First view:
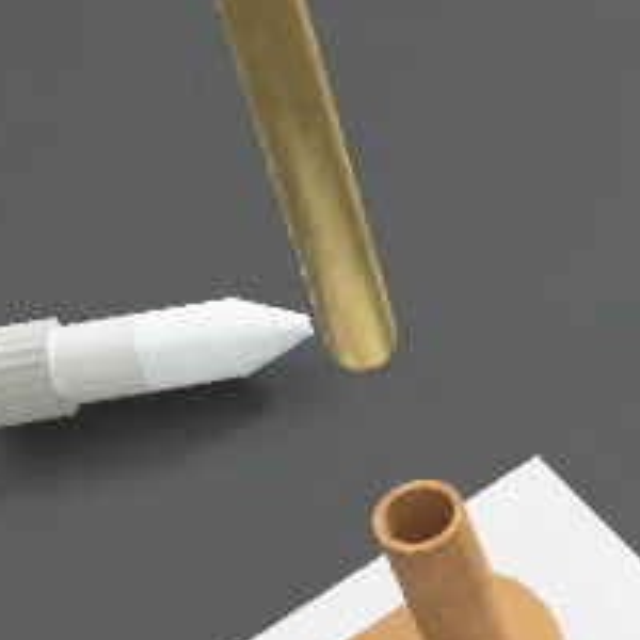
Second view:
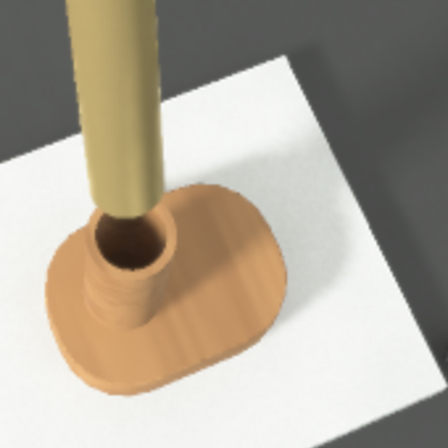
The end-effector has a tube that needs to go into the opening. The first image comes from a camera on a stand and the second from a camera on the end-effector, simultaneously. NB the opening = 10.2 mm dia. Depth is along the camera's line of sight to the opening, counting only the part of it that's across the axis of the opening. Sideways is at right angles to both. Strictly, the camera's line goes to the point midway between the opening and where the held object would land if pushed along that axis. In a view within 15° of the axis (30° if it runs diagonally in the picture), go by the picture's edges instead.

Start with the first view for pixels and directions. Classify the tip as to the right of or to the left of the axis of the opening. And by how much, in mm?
2.2 mm right
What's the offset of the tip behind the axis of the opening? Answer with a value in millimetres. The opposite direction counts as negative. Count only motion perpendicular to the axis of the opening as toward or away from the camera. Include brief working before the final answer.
The first view: tip at [361, 337], opening at [418, 515]
The second view: tip at [127, 185], opening at [131, 235]
Let g be the gap along the axis, d the offset away from the first view's camera, and s the offset to the right in the first view
s ≈ 2.2 mm
In the first view it looks 24.5 mm out along the axis: 0.67 g + 0.74 d = 24.5
In the second view it looks 5.8 mm out along the axis: 0.28 g - 0.93 d - 0.25 s = 5.8
Solving: g = 33.1 mm, d = 3.1 mm
Answer: 3.1
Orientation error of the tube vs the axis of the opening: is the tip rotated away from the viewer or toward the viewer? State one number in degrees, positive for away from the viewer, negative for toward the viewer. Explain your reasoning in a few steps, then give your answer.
If it were straight, the tube would be seen about 45° from end-on
It's seen about 28° from end-on
Its tail end leans 45 - 28 = 17° toward the viewer, so its tip points away from the viewer
Answer: 17
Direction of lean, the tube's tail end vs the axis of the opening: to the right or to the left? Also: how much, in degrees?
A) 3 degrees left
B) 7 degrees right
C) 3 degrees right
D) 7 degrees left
C
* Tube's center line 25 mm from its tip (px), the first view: [334, 248]
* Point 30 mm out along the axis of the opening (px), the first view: [358, 374]
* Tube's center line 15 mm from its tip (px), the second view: [120, 109]
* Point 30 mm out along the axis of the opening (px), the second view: [140, 167]
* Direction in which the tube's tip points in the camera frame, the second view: [0.04, 0.66, 0.75]
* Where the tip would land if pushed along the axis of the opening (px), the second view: [118, 258]
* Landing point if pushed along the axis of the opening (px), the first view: [427, 494]
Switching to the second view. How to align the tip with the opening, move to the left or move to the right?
Right
